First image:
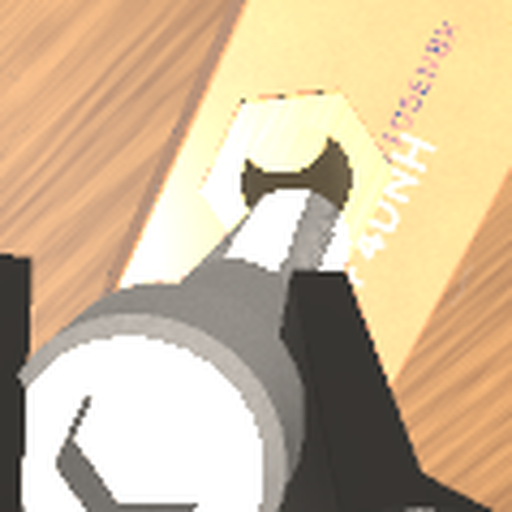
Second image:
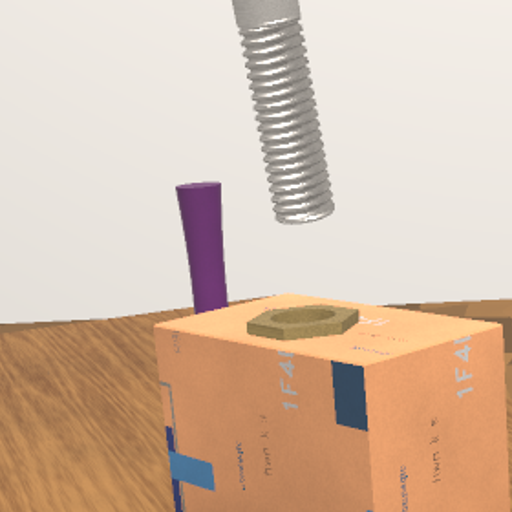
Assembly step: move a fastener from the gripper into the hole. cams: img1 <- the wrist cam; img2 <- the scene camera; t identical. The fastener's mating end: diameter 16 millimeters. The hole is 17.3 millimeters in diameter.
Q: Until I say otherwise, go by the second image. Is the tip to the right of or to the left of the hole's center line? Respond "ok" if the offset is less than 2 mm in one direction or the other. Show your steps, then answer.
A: Tip at [305, 214], hole at [303, 315]
Gap along the axis ≈ 26.5 mm
Pushed straight in, it lands at [313, 317]
Its miss has a component of 10.7 px right
Scale that way ≈ 3.84 px/mm
Offset = 10.7 / 3.84 = 2.8 mm
=> Right

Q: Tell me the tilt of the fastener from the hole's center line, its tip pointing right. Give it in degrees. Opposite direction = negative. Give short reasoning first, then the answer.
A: Tip at [305, 214]
50 mm back along its center line: [267, 12]
If it were straight, that would be at [287, 7]
The difference has a component of 20.8 px left
At about 4.18 px/mm, that's 20.8 / 4.18 = 5.0 mm
Its rear end leans asin(5.0 / 50) = 6° that way, so its tip points right
=> 6

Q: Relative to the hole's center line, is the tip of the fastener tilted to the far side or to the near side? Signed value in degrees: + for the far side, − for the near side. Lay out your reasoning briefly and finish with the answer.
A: If it were straight, the fastener would be seen about 82° from end-on
It's seen about 74° from end-on
Its rear end leans 82 - 74 = 8° to the near side, so its tip points to the far side
=> 8

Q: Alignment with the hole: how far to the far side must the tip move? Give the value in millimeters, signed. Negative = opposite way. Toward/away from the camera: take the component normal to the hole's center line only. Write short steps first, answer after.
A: Tip at [305, 214], hole at [303, 315]
Gap along the axis ≈ 26.5 mm
Pushed straight in, it lands at [313, 317]
Its miss has a component of 2.2 px to the near side
Scale that way ≈ 0.78 px/mm
Offset = 2.2 / 0.78 = 2.8 mm
=> 2.8
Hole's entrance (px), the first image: [296, 182]
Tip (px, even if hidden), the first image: [294, 242]
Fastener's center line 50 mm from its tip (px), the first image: [231, 329]
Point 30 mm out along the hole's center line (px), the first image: [306, 221]
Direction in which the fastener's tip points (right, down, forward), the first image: [0.28, -0.33, 0.90]
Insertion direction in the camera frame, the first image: [0.10, -0.37, 0.93]
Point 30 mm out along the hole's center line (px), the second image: [293, 200]
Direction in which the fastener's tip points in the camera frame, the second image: [0.15, 0.88, 0.45]
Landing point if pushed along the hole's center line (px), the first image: [287, 205]

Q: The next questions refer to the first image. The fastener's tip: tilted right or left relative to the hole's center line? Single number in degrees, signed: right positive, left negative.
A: 10
